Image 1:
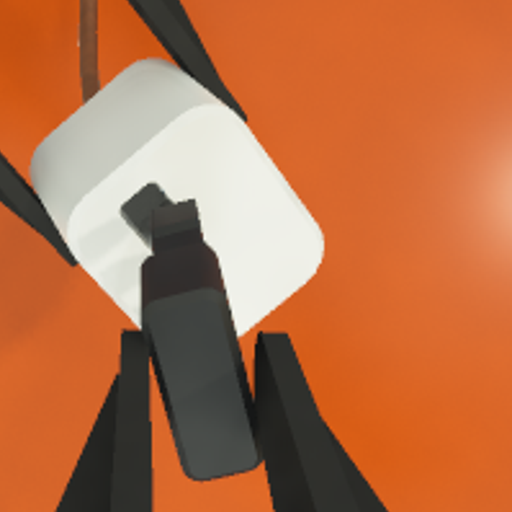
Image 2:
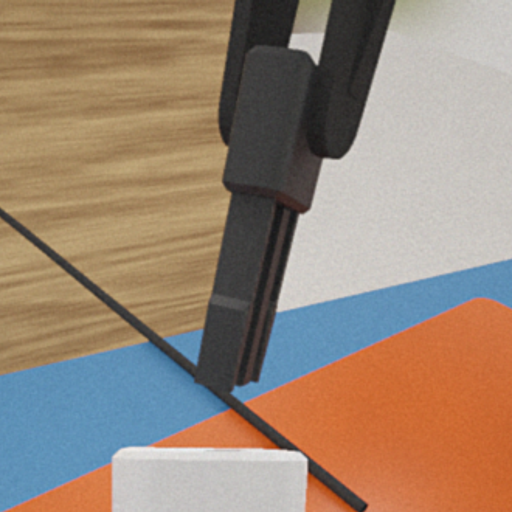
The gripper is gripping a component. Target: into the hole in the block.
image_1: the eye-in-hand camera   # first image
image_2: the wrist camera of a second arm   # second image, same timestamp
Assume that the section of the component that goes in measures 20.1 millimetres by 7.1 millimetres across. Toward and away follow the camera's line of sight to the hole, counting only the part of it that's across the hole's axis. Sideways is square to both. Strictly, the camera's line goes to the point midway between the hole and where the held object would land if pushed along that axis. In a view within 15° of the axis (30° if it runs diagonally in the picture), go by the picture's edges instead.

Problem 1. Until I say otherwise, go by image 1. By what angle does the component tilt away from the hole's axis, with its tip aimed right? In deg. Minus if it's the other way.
10
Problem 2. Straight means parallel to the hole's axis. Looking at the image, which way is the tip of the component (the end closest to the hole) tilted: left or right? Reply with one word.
right
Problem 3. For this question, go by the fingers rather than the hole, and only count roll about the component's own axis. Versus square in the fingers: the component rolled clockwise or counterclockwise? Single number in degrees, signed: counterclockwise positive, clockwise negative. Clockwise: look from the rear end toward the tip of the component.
16
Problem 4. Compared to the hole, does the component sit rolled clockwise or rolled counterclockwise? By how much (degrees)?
23° clockwise
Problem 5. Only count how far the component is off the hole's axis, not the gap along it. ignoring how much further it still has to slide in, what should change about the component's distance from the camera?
make it farther
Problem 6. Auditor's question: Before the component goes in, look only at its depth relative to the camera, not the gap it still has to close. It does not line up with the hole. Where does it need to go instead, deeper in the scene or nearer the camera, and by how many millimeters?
Deeper in the scene, 2.6 mm
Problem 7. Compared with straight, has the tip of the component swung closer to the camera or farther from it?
farther
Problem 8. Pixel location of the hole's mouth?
(170, 236)
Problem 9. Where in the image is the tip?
(186, 257)
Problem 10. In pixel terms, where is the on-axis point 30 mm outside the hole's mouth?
(236, 319)
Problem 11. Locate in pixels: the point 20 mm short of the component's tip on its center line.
(193, 304)
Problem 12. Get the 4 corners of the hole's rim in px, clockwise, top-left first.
(115, 210), (153, 178), (221, 262), (186, 292)
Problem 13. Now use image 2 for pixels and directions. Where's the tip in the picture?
(227, 382)
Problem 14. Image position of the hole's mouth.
(224, 450)
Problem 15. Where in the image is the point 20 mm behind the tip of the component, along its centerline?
(253, 266)
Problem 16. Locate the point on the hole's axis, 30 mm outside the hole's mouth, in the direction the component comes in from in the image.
(229, 286)
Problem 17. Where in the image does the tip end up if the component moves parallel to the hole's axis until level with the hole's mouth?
(225, 450)
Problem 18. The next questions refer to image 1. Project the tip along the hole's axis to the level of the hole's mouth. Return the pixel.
(161, 226)
